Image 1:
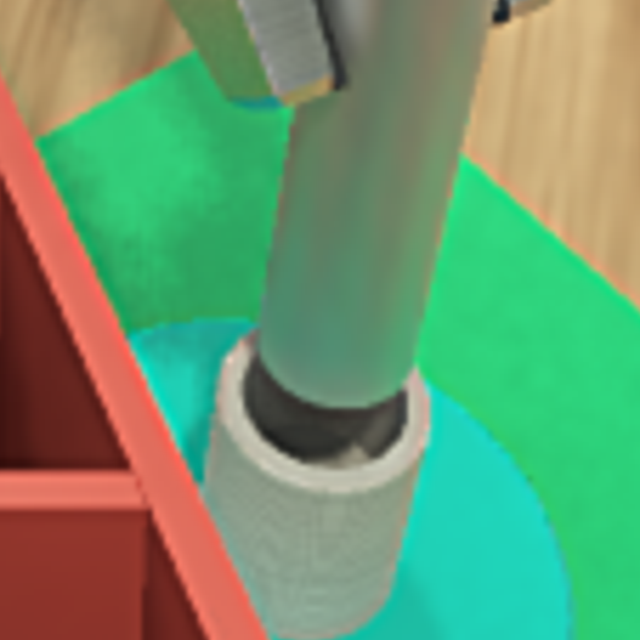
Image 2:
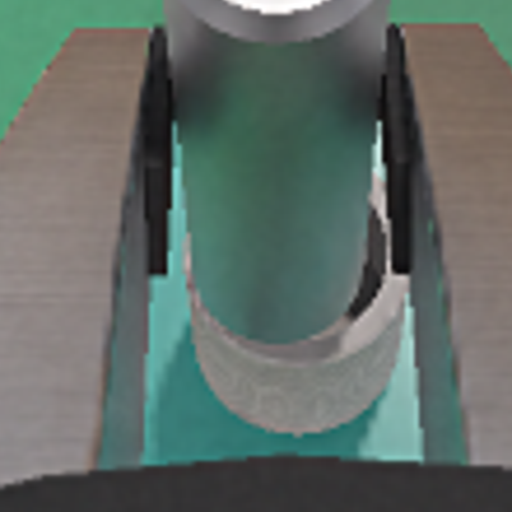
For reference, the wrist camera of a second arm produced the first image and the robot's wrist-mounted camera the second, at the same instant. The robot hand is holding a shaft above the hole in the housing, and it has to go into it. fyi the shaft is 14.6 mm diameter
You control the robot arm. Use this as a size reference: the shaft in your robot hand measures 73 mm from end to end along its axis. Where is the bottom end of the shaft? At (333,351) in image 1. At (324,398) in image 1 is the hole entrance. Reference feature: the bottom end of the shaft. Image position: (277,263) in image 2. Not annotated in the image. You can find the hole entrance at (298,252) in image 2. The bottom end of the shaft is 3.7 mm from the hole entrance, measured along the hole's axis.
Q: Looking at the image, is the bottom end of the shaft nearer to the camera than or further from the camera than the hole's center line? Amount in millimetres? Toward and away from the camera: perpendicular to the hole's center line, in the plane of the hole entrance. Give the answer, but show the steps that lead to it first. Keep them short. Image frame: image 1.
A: Image 1: tip at (333,351), hole at (324,398)
Image 2: tip at (277,263), hole at (298,252)
Let g be the gap along the axis, d the offset away from image 1's camera, and s the offset to the right in image 1
s ≈ 0.0 mm
In image 1 it looks 4.3 mm out along the axis: 0.59 g + 0.81 d = 4.3
In image 2 it looks -0.9 mm out along the axis: 0.28 g - 0.73 d + 0.63 s = -0.9
Solving: g = 3.7 mm, d = 2.6 mm
Final answer: 2.6 mm further
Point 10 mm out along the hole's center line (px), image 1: (337,333)
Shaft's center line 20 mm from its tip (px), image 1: (359,218)
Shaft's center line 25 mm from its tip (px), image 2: (277,170)
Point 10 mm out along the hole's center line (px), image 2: (298,218)
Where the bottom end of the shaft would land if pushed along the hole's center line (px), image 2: (277,275)
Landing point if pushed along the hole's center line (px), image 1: (328,375)

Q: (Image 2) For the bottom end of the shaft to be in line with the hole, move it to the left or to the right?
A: Right

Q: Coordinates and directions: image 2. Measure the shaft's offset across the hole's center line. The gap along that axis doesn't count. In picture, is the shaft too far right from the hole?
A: No
